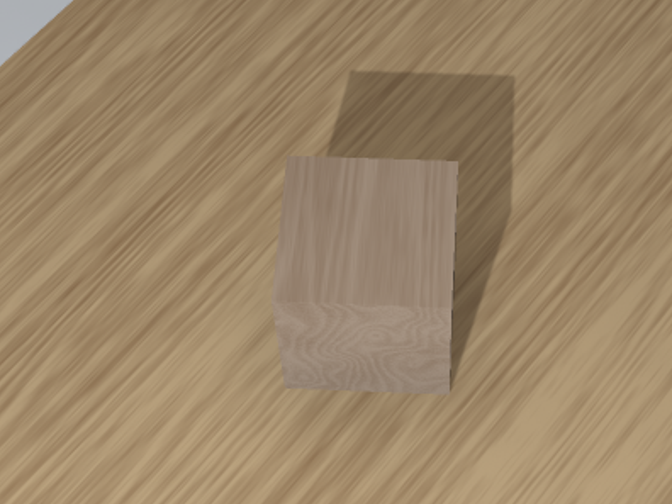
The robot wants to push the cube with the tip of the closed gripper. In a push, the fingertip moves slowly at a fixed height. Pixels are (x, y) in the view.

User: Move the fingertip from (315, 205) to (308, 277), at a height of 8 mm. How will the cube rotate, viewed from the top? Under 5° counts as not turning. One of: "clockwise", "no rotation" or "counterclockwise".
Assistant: counterclockwise
